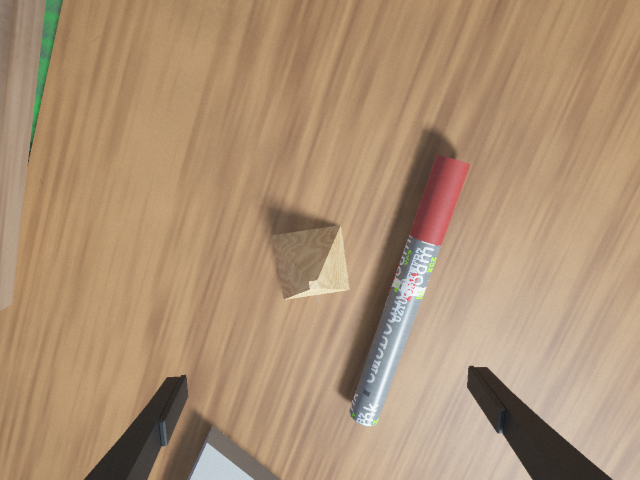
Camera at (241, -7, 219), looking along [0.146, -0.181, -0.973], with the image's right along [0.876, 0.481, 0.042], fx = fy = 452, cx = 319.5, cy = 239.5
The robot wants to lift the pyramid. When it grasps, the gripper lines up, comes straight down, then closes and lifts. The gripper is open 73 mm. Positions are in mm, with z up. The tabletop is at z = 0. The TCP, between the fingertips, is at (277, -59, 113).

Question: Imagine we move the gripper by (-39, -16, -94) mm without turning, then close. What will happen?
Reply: A finger hits the pyramid on the way in.
